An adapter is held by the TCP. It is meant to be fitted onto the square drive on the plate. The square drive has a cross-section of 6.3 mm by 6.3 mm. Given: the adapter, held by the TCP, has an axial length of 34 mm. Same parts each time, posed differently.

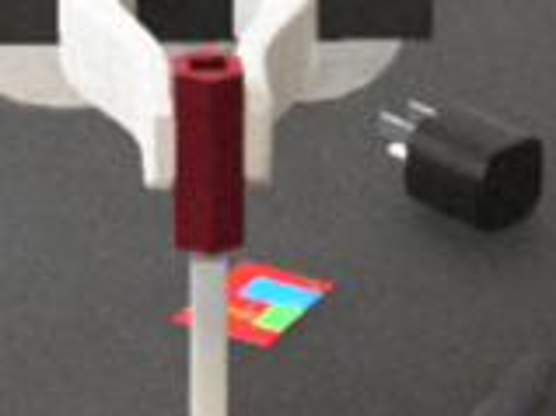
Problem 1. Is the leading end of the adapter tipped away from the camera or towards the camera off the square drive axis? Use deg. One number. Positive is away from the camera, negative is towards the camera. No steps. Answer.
0

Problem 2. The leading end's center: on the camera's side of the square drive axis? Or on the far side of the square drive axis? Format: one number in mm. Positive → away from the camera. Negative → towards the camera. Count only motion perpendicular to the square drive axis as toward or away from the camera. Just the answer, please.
0.0

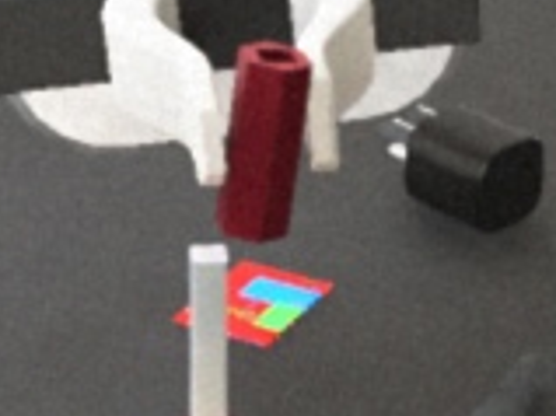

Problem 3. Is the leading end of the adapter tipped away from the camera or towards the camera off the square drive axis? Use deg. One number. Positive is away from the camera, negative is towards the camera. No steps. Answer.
-3

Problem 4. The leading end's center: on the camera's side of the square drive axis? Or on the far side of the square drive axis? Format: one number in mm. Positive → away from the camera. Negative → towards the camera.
8.1

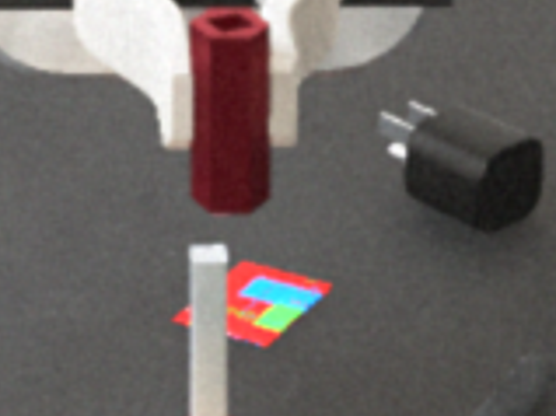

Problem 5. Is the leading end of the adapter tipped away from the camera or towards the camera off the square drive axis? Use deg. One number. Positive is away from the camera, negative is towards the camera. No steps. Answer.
1

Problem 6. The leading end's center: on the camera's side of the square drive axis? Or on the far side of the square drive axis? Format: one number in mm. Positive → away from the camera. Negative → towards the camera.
-1.3

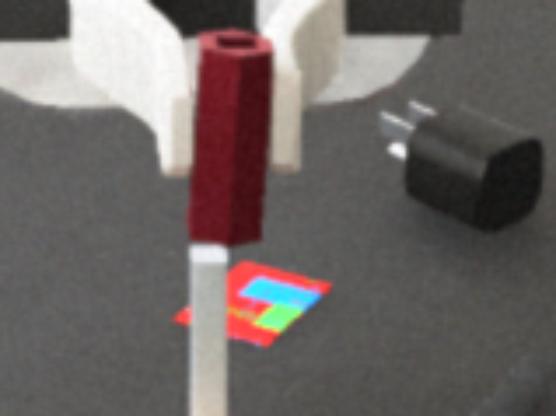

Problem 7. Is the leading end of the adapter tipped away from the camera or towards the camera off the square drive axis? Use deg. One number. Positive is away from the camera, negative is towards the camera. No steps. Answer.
-5

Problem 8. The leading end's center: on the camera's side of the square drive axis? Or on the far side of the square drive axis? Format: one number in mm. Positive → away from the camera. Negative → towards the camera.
-18.5

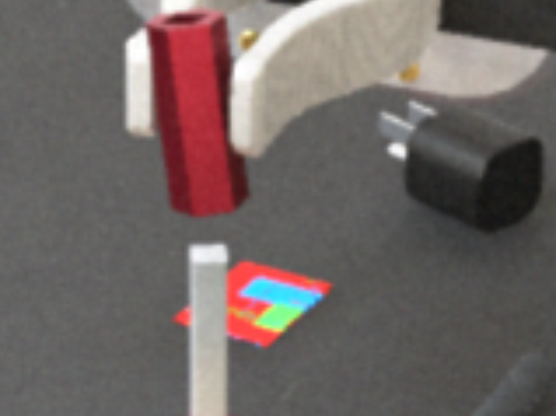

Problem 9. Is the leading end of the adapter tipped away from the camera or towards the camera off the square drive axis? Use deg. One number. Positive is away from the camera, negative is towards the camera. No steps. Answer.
-8

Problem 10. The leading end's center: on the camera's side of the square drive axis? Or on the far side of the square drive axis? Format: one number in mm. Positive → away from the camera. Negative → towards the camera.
-3.3

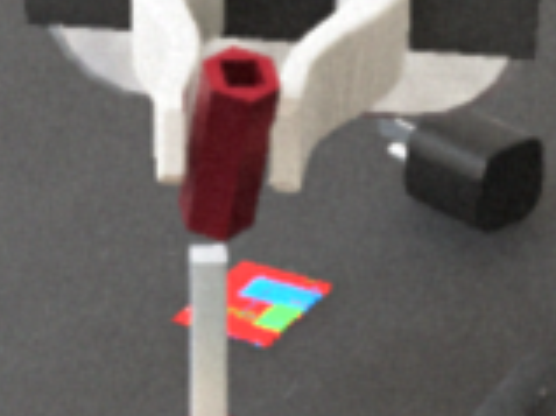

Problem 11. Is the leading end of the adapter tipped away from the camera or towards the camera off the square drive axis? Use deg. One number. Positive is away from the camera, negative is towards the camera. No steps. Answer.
19

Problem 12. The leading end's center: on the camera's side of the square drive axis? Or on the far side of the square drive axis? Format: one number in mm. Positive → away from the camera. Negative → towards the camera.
-3.3

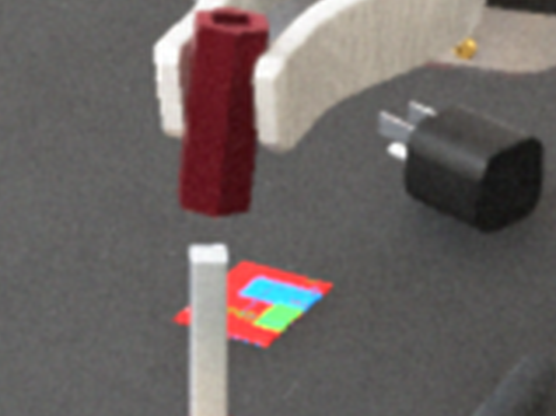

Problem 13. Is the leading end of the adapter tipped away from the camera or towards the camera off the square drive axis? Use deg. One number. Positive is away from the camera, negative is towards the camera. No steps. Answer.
-3

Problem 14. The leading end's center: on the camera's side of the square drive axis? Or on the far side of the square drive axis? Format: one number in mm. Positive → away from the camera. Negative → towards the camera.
-6.1

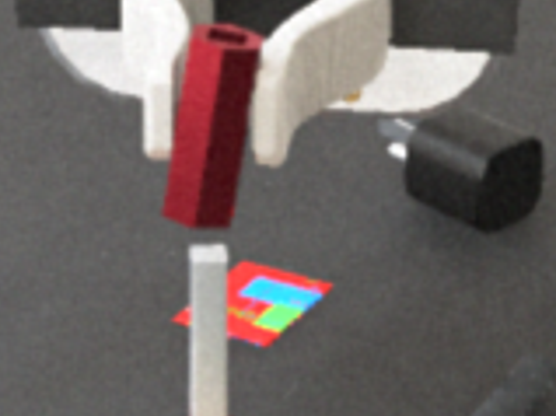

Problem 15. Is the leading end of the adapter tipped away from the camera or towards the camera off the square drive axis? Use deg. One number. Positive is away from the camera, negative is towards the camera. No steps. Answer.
-4

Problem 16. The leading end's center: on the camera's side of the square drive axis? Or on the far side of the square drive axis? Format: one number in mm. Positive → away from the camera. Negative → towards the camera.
-0.1
